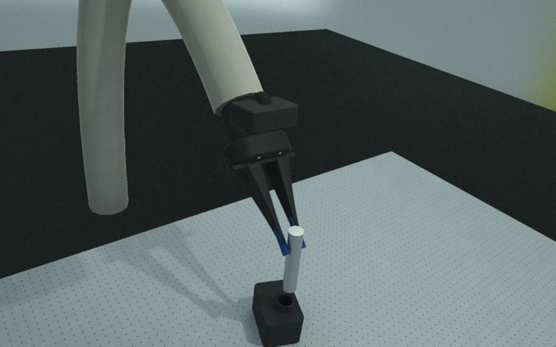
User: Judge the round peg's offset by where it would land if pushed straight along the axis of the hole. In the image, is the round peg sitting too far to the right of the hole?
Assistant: Yes

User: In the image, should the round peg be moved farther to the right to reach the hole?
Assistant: No

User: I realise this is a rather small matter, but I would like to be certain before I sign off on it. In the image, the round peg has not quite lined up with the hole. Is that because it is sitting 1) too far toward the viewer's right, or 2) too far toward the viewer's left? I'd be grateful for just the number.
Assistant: 1

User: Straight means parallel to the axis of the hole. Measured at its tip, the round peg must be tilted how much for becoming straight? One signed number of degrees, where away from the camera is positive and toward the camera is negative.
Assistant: -2°

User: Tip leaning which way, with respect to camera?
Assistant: Away from the camera.

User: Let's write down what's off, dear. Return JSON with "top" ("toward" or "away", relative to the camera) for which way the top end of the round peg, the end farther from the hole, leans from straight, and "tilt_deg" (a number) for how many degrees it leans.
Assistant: {"top": "toward", "tilt_deg": 2}

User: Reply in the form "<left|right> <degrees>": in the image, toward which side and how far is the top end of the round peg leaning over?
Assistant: left 2
